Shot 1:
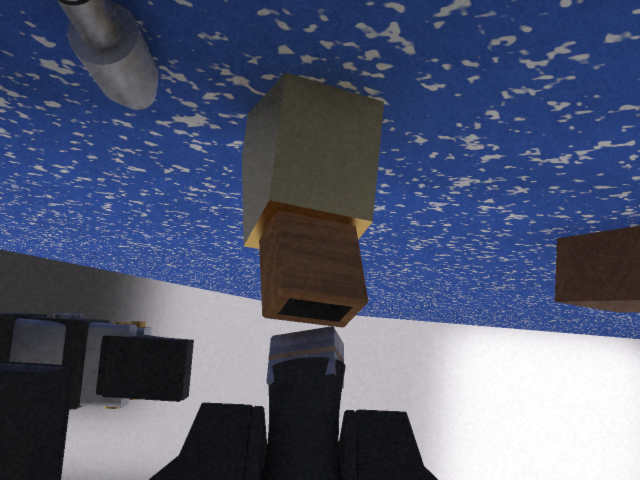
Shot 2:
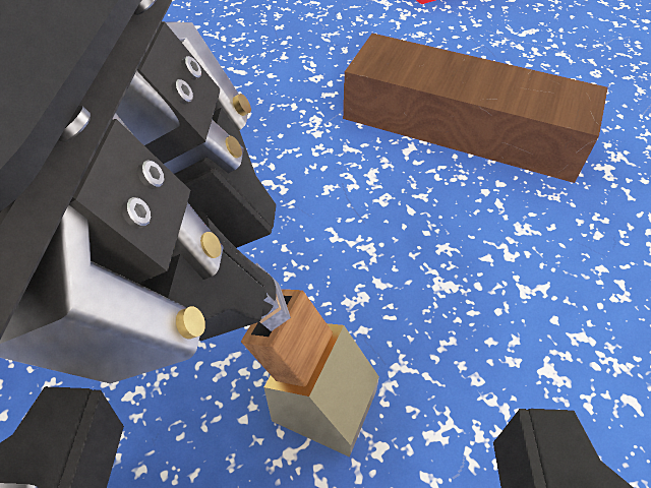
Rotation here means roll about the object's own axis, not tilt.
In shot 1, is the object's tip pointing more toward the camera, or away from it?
Away

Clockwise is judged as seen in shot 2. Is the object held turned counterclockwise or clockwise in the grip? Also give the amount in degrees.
21 deg counterclockwise

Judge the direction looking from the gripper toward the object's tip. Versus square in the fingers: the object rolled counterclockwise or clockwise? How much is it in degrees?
21 deg counterclockwise

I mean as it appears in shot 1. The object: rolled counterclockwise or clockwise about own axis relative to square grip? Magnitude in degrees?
21 deg counterclockwise
